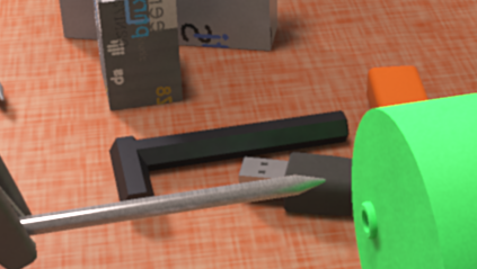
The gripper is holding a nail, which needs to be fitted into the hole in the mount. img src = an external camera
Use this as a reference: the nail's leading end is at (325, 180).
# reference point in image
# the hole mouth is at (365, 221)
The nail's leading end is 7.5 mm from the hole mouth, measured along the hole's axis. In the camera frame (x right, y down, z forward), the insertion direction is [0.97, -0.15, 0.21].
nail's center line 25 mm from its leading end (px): (207, 198)
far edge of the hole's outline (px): (362, 221)
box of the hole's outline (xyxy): [361, 209, 368, 232]
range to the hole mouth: 24.1 cm
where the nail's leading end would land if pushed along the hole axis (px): (359, 174)
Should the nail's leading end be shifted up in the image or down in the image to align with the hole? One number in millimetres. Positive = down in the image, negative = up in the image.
9.9
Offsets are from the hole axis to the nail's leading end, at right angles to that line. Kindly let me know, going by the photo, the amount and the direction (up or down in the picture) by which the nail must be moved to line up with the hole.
Down, 9.9 mm
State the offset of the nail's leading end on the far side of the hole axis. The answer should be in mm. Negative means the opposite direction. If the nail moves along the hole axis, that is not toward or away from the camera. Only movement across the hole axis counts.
-1.4
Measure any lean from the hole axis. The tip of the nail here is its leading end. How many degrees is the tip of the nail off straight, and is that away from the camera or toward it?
2°, toward the camera
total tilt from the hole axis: 2 deg
